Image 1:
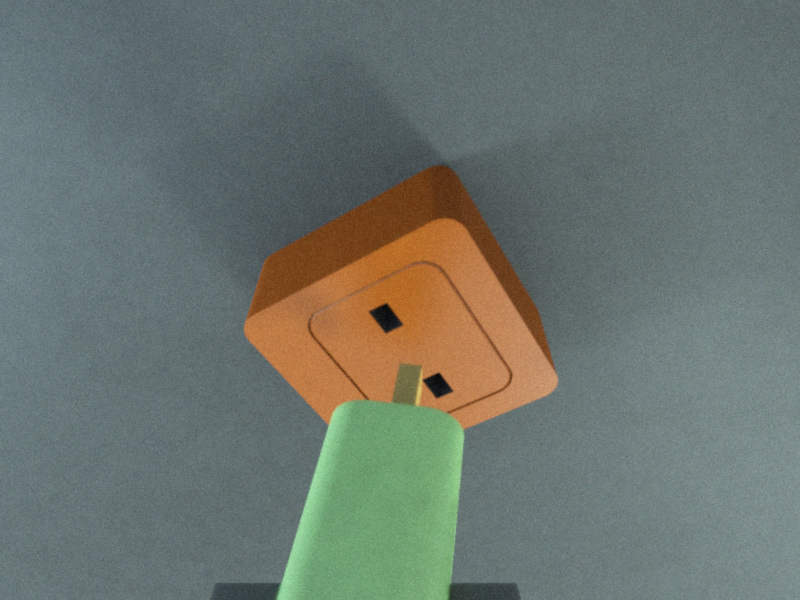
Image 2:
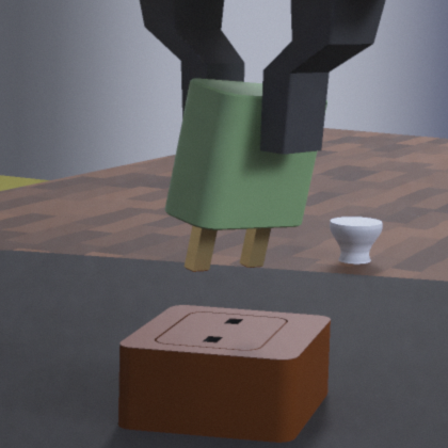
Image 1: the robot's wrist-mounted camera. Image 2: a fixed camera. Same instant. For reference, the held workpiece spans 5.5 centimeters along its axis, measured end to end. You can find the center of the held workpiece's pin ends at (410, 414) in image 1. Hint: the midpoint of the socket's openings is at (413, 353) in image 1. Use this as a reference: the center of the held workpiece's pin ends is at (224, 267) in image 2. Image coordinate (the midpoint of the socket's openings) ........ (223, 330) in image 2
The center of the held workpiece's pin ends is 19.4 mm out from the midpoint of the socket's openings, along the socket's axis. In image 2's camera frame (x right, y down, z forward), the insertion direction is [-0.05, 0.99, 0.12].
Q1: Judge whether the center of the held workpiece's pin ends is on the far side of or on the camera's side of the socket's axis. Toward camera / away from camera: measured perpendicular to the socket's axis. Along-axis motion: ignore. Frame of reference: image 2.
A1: Camera's side
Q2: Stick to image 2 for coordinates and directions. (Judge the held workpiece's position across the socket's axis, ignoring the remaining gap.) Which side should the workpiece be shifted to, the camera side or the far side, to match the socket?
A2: The far side, 1.3 mm.
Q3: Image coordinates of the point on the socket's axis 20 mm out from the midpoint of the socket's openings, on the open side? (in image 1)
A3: (414, 420)
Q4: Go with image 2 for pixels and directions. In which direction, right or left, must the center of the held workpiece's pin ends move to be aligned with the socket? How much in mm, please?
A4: Right, 0.3 mm
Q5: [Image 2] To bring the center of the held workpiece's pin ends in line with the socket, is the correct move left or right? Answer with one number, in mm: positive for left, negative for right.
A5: -0.3
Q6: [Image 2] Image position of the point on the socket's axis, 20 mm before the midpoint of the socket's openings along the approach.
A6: (225, 264)
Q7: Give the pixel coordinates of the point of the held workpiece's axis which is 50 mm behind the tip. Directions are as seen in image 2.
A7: (258, 105)
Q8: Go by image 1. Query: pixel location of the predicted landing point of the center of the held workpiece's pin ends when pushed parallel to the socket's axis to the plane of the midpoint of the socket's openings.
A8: (409, 349)
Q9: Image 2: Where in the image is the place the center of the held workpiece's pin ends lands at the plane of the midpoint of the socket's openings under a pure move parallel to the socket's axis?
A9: (222, 331)
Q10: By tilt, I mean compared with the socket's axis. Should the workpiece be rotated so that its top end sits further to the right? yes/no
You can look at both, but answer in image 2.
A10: no
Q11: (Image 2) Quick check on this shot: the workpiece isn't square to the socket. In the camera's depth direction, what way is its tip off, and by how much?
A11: Away from the camera, 3°
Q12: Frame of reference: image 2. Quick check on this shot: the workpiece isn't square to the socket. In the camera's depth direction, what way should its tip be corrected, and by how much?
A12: Toward the camera, 3°
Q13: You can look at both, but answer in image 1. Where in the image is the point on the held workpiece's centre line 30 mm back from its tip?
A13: (383, 562)
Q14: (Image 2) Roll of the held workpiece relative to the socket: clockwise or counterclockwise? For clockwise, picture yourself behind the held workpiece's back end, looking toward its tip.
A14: Clockwise
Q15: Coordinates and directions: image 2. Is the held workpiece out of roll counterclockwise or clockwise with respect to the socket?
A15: Clockwise
